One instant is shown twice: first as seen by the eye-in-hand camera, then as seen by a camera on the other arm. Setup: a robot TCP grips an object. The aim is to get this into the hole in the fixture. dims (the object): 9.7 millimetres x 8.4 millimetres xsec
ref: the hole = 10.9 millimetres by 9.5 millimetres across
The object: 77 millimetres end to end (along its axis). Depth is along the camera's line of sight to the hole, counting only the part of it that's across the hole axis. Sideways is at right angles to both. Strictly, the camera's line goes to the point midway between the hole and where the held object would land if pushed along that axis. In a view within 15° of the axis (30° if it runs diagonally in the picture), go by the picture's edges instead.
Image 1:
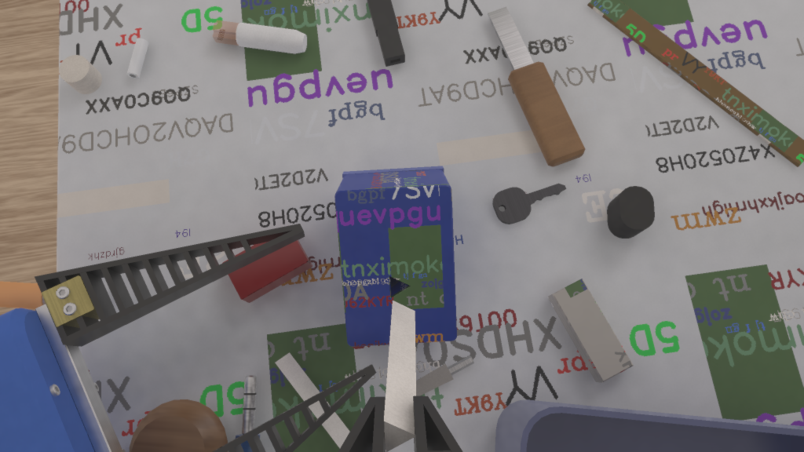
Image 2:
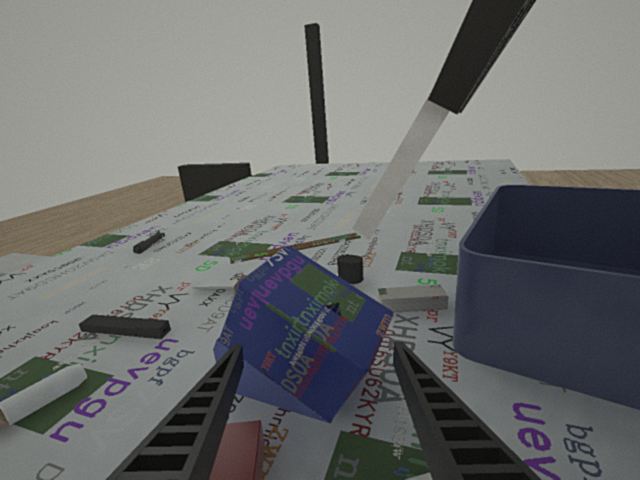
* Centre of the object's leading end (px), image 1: (400, 311)
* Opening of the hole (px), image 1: (396, 286)
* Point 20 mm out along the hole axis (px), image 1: (397, 303)
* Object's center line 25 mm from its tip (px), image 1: (399, 342)
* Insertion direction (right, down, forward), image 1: [-0.01, -0.25, 0.97]
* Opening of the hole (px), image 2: (335, 308)
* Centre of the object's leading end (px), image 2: (362, 232)
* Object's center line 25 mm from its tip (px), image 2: (388, 188)
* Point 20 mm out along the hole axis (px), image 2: (350, 281)
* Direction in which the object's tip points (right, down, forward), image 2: [-0.39, 0.75, 0.54]
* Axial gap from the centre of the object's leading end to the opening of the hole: 46.3 mm
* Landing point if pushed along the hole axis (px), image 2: (325, 299)
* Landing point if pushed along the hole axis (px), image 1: (399, 272)
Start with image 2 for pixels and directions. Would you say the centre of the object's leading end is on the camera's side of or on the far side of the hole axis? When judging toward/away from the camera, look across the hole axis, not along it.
Far side
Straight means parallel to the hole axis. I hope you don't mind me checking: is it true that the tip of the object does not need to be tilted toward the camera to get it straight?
No
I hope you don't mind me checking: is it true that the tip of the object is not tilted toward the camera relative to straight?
Yes
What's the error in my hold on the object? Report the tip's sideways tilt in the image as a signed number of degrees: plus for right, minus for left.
-2°
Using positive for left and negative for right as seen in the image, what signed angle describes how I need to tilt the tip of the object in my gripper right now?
-2°
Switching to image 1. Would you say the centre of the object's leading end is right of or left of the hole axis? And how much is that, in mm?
1.3 mm right
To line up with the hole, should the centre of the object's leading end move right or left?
Left
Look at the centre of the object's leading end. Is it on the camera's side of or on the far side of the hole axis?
Camera's side
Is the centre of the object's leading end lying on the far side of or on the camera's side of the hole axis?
Camera's side
